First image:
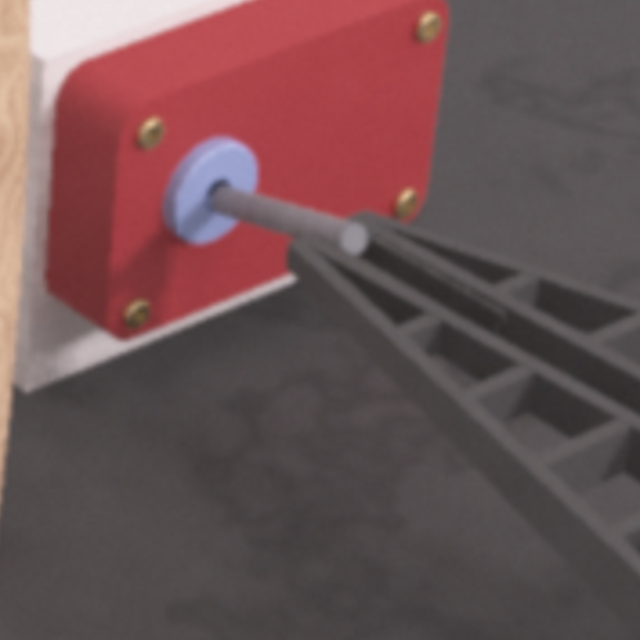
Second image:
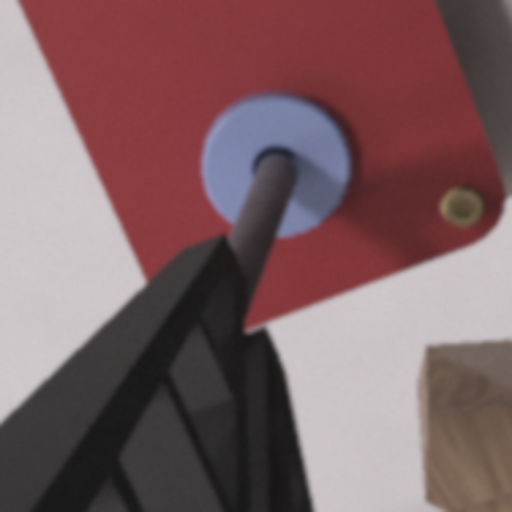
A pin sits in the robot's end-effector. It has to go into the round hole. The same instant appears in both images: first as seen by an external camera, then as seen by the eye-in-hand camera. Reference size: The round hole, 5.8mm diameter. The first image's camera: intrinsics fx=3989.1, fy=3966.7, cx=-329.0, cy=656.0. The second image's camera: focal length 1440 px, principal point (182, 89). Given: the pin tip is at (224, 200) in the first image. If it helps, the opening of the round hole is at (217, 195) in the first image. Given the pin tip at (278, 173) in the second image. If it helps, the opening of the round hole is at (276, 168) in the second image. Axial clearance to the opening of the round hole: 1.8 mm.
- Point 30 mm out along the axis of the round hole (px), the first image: (347, 278)
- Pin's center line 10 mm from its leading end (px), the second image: (259, 219)
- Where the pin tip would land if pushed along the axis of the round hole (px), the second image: (277, 168)
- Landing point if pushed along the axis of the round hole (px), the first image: (217, 195)
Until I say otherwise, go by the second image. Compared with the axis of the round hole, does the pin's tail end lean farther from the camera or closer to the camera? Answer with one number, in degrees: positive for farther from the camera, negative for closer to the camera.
+10.7
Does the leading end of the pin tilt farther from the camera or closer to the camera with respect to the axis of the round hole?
Closer
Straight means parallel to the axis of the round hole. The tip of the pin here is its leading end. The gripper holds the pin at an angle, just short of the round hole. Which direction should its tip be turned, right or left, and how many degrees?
Left, 15.5 degrees
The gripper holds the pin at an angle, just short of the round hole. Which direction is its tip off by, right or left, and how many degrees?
Right, 15.5 degrees
